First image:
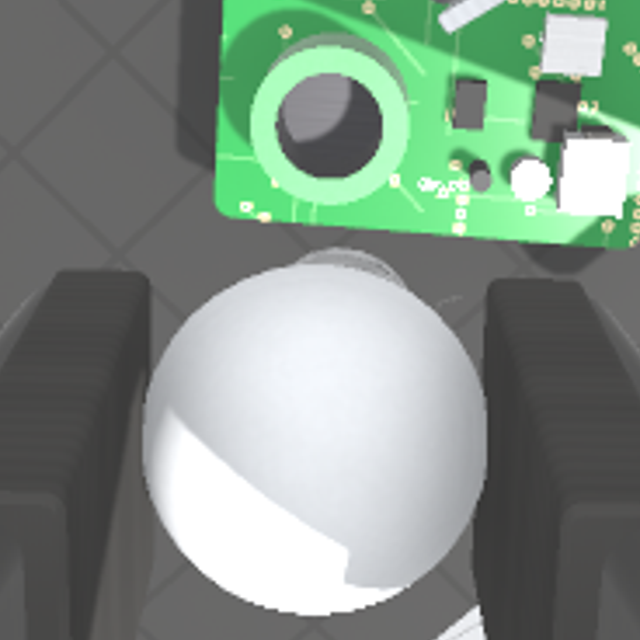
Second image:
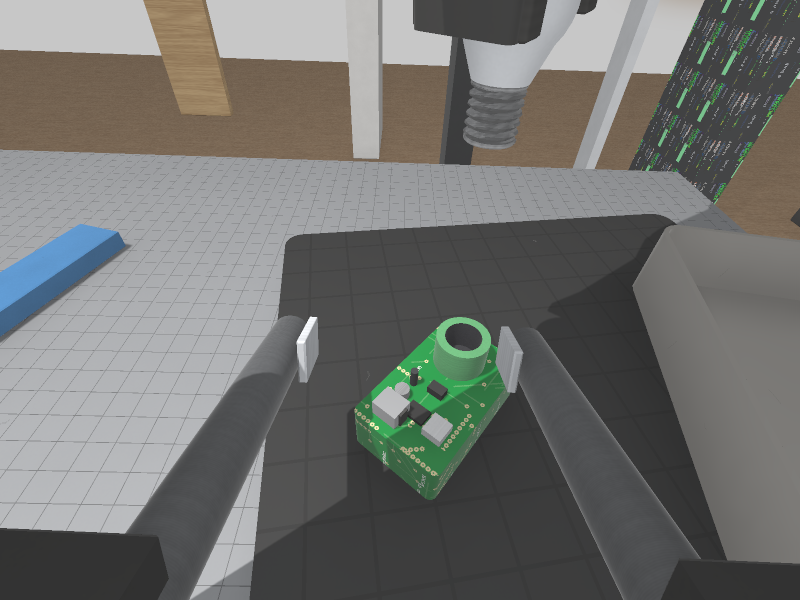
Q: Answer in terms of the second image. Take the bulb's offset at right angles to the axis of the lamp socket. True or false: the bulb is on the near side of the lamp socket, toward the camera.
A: True

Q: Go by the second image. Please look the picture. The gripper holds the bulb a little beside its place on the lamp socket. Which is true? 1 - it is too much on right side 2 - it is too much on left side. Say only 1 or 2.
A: 2

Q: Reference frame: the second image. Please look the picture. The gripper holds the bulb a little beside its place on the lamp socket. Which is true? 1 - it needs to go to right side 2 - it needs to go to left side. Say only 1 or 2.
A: 1
